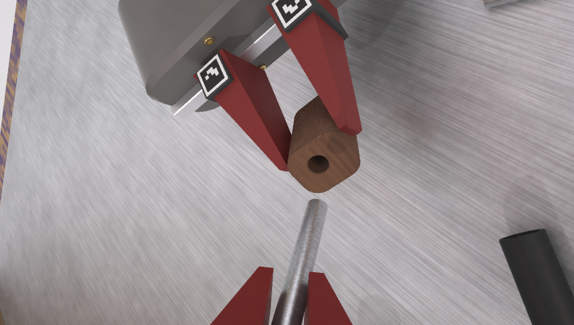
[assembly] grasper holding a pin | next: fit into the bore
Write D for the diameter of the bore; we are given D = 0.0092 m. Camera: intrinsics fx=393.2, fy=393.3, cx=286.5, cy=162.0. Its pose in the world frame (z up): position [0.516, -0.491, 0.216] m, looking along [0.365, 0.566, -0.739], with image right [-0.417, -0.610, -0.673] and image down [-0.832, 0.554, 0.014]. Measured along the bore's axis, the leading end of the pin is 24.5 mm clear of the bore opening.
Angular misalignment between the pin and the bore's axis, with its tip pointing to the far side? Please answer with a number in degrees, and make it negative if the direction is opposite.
-5
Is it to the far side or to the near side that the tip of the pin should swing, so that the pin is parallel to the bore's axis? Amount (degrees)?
5 degrees to the far side
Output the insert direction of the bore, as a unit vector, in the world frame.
[0.71, 0.14, -0.69]
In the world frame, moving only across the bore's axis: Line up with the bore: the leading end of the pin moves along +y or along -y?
-y
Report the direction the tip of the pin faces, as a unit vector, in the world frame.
[0.67, -0.03, -0.74]
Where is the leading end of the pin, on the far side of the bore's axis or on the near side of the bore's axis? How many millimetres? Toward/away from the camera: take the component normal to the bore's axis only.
3.5 mm to the far side
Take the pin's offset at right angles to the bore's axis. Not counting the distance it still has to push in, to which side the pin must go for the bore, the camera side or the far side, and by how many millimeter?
To the camera side, 3.5 mm.
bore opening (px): (318, 165)
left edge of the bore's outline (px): (307, 164)
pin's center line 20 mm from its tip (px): (306, 246)
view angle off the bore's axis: 32 degrees
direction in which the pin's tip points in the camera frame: [0.24, -0.58, 0.78]
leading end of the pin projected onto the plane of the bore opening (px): (317, 172)
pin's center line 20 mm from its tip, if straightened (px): (316, 243)
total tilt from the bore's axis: 10 degrees
